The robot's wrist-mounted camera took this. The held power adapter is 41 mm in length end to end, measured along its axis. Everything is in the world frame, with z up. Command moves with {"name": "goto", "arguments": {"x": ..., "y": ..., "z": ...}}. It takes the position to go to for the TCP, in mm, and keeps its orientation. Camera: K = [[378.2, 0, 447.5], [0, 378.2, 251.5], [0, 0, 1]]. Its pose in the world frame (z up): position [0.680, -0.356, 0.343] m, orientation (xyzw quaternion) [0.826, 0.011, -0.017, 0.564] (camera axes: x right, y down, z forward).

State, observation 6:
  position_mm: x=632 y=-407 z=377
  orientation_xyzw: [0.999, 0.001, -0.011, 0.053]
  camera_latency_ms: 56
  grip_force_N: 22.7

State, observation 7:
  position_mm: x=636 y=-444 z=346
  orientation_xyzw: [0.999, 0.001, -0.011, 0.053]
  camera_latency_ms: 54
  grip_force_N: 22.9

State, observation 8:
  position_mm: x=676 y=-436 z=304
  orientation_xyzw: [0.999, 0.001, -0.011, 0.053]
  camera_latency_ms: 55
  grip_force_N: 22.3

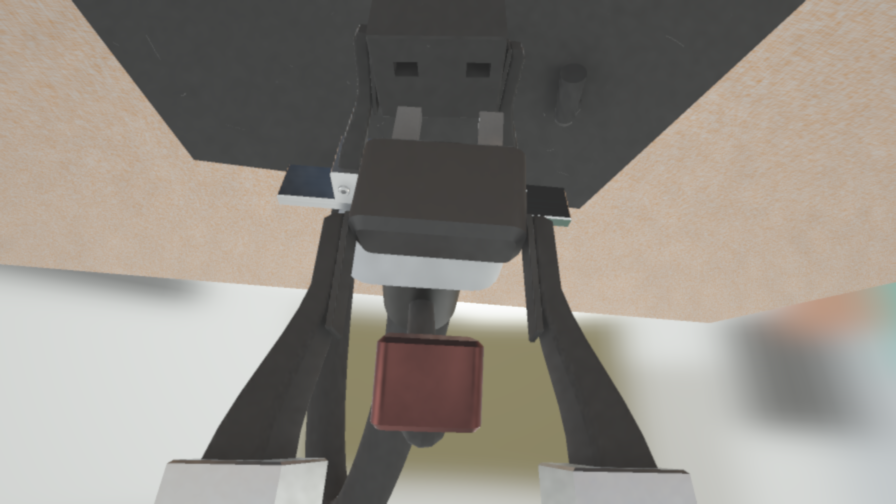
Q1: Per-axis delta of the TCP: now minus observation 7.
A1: x=40 y=8 z=-42
